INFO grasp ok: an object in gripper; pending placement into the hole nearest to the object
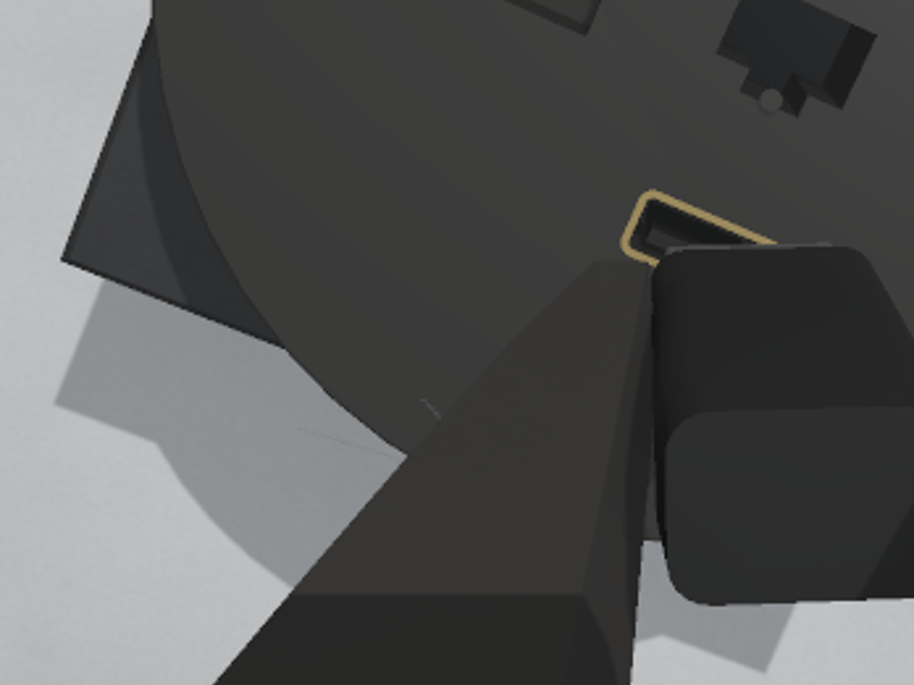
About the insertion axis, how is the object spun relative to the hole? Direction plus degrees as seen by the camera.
CCW 25°
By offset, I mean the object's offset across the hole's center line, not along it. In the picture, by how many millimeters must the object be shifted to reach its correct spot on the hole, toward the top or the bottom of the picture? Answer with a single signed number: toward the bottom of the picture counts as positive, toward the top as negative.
+5 mm
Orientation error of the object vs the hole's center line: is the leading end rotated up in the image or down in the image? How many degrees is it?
0°
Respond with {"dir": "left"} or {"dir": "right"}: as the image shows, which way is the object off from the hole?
{"dir": "right"}
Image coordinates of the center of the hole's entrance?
(701, 248)
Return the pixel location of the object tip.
(749, 274)
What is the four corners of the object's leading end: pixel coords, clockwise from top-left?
(666, 245), (832, 242), (831, 301), (667, 305)
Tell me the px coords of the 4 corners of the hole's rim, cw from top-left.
(649, 195), (777, 250), (753, 300), (626, 246)
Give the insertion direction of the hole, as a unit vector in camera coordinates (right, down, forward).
[-0.07, -0.24, 0.97]
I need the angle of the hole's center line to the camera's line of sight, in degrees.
15
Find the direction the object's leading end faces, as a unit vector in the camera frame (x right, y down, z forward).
[-0.07, -0.24, 0.97]
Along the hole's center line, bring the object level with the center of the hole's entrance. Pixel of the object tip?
(728, 194)
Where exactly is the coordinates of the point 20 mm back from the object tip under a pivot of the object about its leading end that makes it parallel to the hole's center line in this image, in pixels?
(773, 362)
